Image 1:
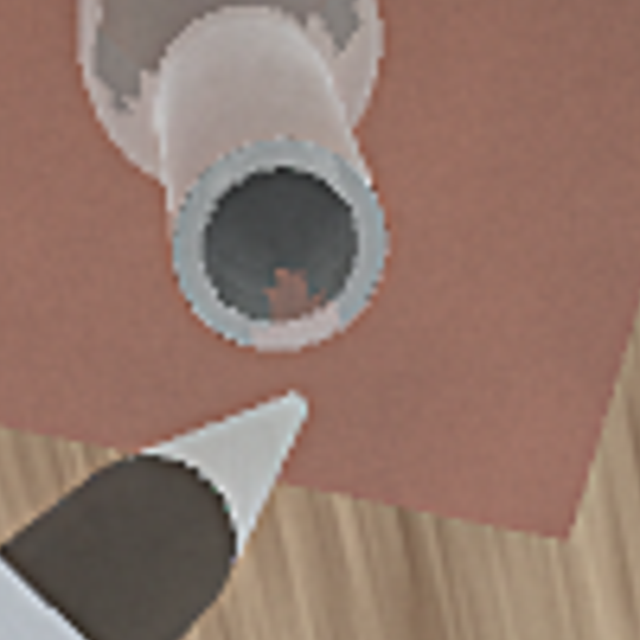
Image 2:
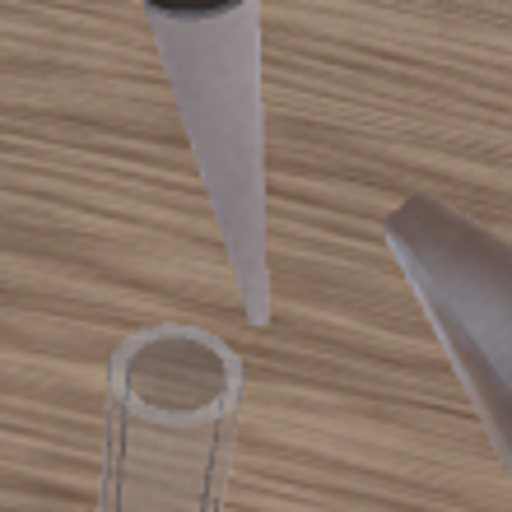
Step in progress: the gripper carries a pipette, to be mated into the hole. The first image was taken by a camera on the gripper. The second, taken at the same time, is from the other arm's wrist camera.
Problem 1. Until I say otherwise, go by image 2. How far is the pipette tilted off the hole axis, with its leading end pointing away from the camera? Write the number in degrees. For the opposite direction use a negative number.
10
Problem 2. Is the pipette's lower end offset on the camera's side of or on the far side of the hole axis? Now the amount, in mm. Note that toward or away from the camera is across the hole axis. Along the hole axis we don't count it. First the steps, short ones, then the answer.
Image 2: leading end at (258, 319), hole at (176, 374)
Image 1: leading end at (293, 408), hole at (279, 245)
Let g be the gap along the axis, d the offset away from image 2's camera, and s the offset to the right in image 2
s ≈ 7.4 mm
In image 2 it looks 6.3 mm out along the axis: 0.67 g + 0.74 d - 0.03 s = 6.3
In image 1 it looks -1.6 mm across the axis (right is positive): 1.0 d + 0.09 s = -1.6
Solving: g = 12.2 mm, d = -2.3 mm
So: 2.3 mm to the camera's side
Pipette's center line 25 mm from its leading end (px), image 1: (222, 474)
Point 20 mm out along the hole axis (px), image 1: (298, 322)
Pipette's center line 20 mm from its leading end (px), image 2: (235, 189)
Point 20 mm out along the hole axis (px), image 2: (192, 235)
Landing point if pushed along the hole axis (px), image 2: (244, 400)
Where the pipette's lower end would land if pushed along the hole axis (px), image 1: (282, 357)
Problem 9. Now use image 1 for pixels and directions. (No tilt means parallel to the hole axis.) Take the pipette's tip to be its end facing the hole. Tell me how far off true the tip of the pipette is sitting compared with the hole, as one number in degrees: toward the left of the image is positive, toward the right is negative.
-11°
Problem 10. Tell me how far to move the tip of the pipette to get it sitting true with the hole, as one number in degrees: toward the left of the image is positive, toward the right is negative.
11°
